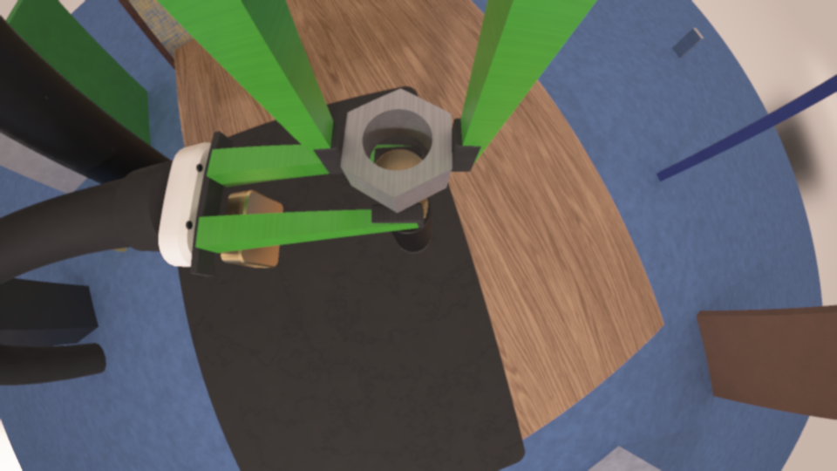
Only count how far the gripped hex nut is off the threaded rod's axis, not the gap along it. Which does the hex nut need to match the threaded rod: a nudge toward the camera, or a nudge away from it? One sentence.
It needs a nudge toward the camera.
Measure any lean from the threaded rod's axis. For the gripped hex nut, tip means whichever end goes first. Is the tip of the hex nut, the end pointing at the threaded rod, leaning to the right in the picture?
No
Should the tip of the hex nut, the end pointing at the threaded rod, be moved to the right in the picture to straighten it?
Yes
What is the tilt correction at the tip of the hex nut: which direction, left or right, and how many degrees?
Right, 2°
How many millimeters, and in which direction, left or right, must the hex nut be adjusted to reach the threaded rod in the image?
2 mm, left
